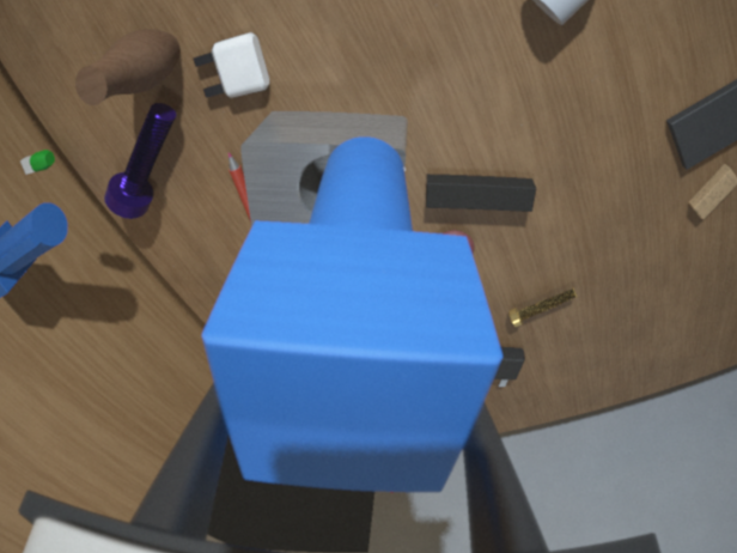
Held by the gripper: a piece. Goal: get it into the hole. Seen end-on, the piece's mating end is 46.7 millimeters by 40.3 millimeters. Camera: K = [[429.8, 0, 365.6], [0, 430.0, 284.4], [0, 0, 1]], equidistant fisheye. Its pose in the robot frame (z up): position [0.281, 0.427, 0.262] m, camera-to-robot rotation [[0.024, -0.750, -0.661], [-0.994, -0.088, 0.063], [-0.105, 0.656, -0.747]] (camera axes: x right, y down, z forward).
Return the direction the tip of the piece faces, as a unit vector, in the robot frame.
[-0.08, 0.08, -0.99]
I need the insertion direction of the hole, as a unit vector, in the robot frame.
[0.00, 0.00, -1.00]
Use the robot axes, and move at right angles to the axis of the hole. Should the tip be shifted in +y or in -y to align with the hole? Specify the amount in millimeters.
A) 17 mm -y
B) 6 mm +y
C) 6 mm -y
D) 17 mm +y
D
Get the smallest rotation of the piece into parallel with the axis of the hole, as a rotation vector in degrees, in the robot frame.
[-4, -4, 0]
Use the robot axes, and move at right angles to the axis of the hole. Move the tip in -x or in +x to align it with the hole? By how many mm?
-x, 18 mm
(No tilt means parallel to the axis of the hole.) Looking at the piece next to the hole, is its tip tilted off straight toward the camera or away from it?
Its tip is tilted off away from the camera.
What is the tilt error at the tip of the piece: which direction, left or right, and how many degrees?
Left, 3.2°
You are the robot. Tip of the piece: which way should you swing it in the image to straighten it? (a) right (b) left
a
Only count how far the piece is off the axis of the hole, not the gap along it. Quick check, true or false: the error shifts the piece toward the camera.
True
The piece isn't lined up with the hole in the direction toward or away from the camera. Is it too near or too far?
Too near
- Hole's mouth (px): (336, 191)
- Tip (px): (364, 174)
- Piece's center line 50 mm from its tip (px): (361, 220)
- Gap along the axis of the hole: 12 mm
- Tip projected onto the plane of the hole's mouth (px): (367, 164)
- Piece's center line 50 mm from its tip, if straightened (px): (351, 228)
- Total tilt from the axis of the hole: 6.3°
